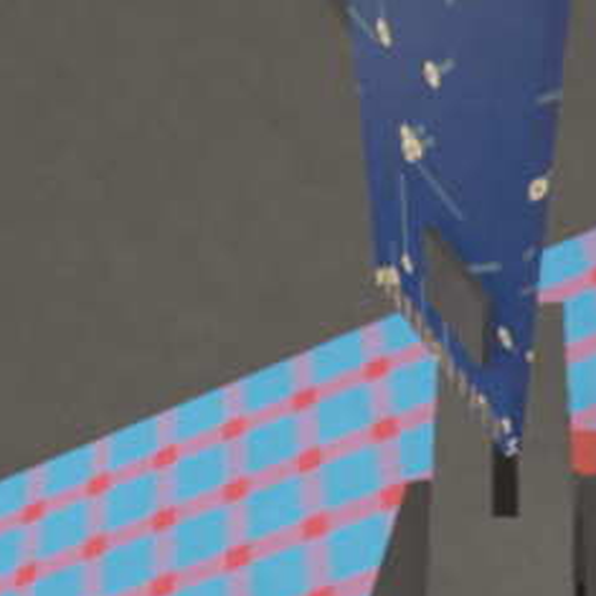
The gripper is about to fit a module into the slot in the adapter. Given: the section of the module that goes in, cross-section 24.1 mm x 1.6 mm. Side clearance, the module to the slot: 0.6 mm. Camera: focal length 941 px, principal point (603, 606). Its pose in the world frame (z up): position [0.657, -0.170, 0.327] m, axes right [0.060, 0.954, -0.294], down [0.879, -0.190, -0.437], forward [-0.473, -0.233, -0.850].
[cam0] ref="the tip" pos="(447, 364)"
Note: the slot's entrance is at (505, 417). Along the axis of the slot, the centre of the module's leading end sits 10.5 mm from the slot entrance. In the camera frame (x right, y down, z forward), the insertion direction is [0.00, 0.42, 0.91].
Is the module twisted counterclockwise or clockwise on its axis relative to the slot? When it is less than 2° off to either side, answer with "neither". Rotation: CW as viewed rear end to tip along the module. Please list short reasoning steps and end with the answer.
Across its tip, its midline runs from (440, 368) to (454, 361)
Matched to the slot, that would run from (438, 364) to (455, 365)
So it's rolled about 33° counterclockwise
Answer: Counterclockwise
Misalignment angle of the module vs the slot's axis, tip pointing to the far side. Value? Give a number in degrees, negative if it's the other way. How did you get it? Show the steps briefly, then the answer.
If it were straight, the module would be seen about 40° from end-on
It's seen about 38° from end-on
Its rear end leans 40 - 38 = 2° to the near side, so its tip points to the far side
Answer: +2
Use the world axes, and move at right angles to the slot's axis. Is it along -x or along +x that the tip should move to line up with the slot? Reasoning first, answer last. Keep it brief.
Move right ≈ 4.9 mm, along [-0.14, 0.95, -0.28]
Move to the far side ≈ 0.4 mm, along [-0.99, -0.12, 0.10]
x: 4.9 × -0.14 + 0.4 × -0.99 = -1.1 mm
Answer: -x
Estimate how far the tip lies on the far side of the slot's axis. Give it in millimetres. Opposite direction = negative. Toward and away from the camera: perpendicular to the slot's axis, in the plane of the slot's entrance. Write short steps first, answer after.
Tip at (447, 364), slot at (505, 417)
Gap along the axis ≈ 10.5 mm
Pushed straight in, it lands at (461, 428)
Its miss has a component of 3.2 px to the near side
Scale that way ≈ 7.52 px/mm
Offset = 3.2 / 7.52 = 0.4 mm
Answer: -0.4
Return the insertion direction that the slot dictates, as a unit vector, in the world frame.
[-0.06, -0.29, -0.95]
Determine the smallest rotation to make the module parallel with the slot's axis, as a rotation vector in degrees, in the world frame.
[8, -1, 0]
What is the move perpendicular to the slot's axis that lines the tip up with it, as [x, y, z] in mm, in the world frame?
[-1.1, 4.6, -1.4]
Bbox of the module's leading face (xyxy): [377, 278, 520, 458]
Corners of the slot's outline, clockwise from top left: (493, 327), (517, 327), (518, 516), (491, 517)
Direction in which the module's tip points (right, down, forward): [-0.14, 0.41, 0.90]
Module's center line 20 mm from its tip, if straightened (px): (410, 200)
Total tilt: 8°
